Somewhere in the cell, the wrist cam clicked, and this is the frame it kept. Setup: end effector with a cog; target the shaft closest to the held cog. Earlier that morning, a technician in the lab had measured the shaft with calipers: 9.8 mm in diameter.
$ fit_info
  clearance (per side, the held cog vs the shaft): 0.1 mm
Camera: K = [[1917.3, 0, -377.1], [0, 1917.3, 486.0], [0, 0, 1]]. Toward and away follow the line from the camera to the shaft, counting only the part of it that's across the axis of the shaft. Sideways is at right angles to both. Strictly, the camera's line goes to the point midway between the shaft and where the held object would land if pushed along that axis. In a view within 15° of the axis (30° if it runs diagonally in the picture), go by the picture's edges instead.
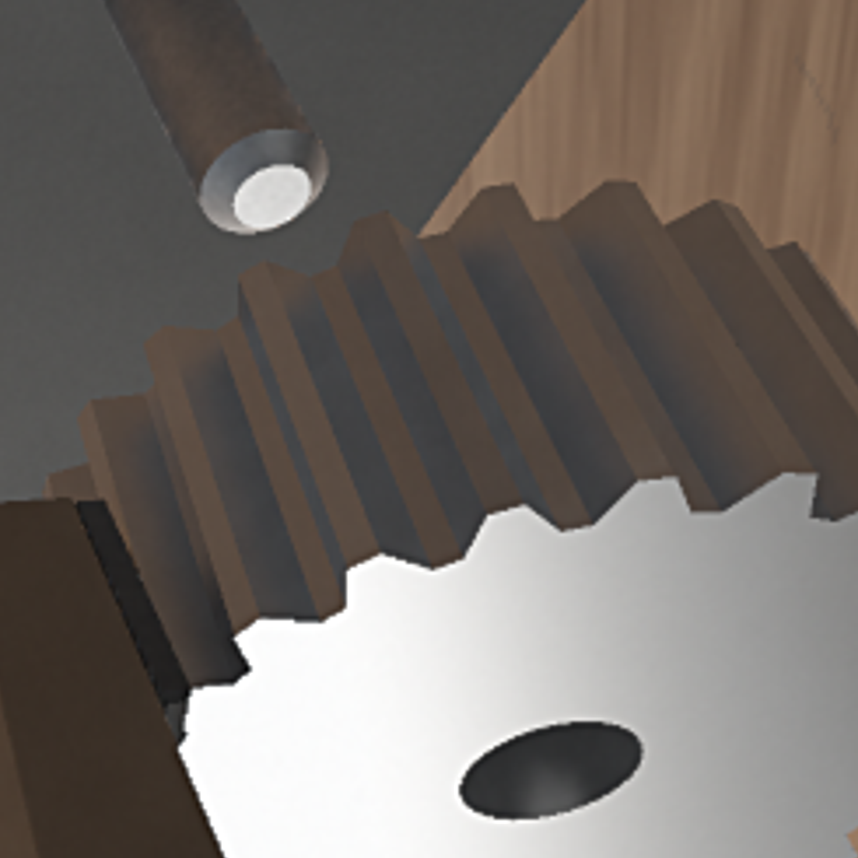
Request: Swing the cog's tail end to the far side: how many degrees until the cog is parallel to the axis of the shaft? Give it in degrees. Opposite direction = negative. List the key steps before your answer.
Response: Leading end at (427, 486)
20 mm back along its center line: (537, 742)
If it were straight, that would be at (558, 731)
The difference has a component of 2.4 px to the far side
At about 9.35 px/mm, that's 2.4 / 9.35 = 0.3 mm
Its tail end leans asin(0.3 / 20) = 1° that way, so its leading end points to the near side
Final answer: -1
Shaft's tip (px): (272, 197)
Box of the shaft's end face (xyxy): [234, 165, 310, 227]
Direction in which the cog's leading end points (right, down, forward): [-0.04, -0.74, 0.67]
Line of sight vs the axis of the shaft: 43°
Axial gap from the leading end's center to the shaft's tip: 31.4 mm
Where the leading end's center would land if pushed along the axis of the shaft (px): (271, 197)
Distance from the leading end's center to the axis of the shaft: 0.0 mm
